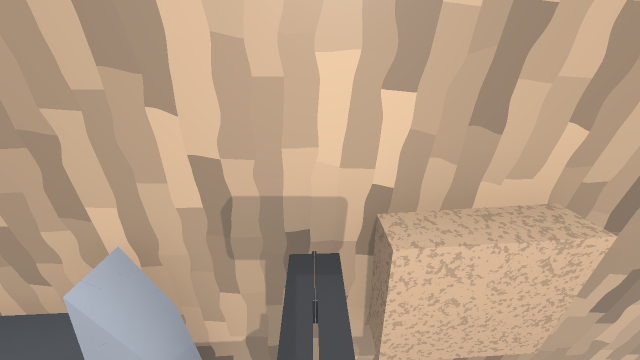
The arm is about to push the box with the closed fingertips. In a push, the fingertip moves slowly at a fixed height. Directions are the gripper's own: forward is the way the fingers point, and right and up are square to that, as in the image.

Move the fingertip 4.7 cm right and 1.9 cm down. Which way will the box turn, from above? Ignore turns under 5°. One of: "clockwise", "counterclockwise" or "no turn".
no turn

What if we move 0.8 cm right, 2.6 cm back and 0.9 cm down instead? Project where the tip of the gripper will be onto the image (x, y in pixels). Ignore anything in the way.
[337, 336]

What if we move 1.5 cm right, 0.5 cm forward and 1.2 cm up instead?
[347, 231]
